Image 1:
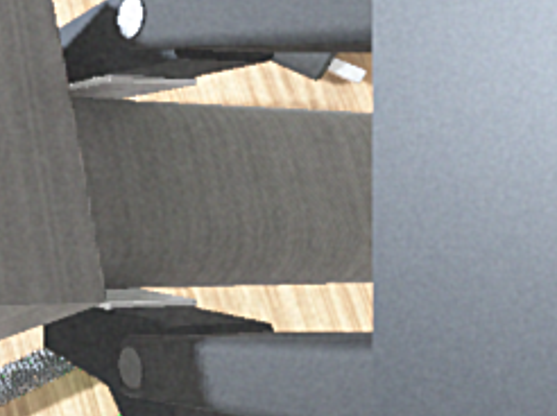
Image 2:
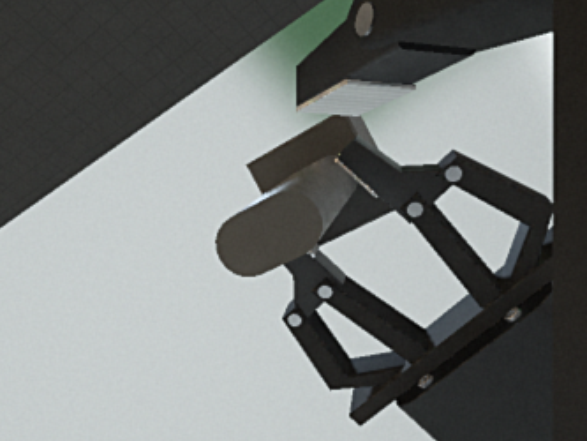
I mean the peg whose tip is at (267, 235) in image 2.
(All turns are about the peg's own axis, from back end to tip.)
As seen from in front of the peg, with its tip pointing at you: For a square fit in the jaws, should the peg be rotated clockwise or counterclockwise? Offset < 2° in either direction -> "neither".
counterclockwise
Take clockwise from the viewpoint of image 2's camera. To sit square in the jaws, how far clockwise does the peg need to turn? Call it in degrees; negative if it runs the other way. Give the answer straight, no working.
-18
